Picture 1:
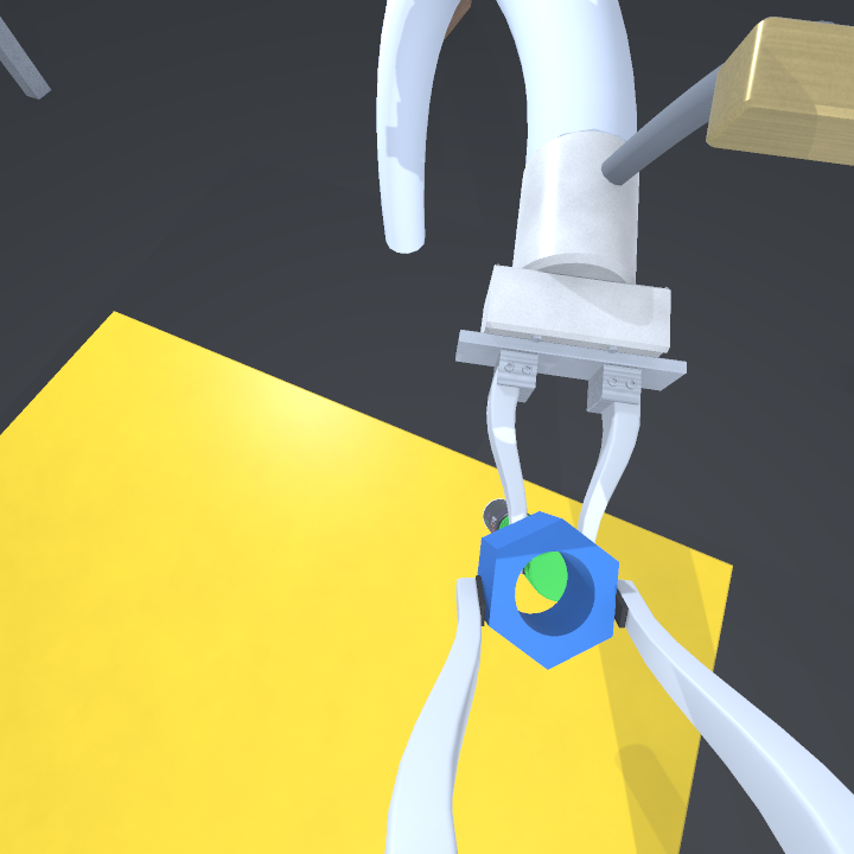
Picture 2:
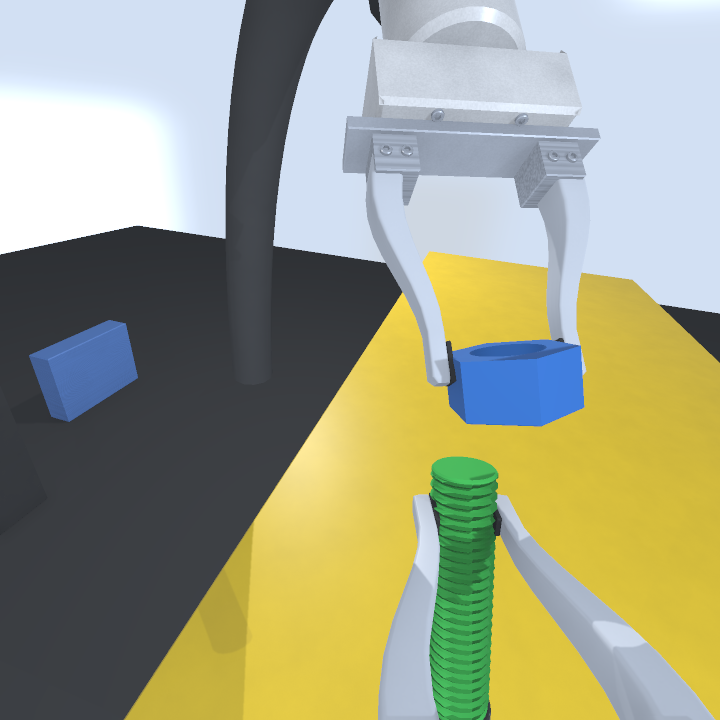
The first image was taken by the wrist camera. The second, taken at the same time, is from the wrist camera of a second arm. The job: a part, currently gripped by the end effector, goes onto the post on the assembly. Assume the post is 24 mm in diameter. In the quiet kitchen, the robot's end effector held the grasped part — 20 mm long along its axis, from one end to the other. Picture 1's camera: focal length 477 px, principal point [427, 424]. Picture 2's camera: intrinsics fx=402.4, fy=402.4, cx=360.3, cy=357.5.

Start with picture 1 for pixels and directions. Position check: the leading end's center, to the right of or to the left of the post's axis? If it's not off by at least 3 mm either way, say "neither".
Left

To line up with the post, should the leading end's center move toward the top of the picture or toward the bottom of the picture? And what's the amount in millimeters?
Down, 3.9 mm

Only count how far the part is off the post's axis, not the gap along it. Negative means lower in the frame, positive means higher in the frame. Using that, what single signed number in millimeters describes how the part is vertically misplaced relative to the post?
+3.9 mm
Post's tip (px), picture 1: [559, 571]
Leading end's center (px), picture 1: [532, 576]
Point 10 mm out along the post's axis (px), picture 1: [567, 578]
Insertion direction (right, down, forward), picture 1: [0.02, 0.06, 1.00]
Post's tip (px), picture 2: [464, 467]
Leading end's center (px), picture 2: [511, 407]
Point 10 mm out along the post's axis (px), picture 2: [464, 440]
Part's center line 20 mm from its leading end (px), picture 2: [507, 350]
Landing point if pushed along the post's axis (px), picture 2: [508, 469]
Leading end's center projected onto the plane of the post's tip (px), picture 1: [520, 561]

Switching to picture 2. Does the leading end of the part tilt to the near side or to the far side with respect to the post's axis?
Far side
